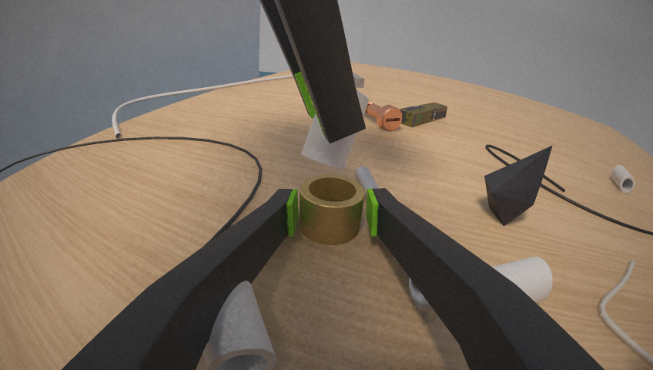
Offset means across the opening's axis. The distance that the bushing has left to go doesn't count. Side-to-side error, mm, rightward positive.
-4.9 mm
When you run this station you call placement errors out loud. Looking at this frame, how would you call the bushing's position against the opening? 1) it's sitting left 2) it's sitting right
1
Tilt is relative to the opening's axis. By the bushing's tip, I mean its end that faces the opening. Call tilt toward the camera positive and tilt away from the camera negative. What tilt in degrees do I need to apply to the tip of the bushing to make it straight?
-20°
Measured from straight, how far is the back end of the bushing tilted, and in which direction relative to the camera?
20°, away from the camera
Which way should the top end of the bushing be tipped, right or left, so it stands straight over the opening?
It should be tipped left.
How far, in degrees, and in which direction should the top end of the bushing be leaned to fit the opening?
15° to the left
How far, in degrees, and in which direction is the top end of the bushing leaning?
15° to the right
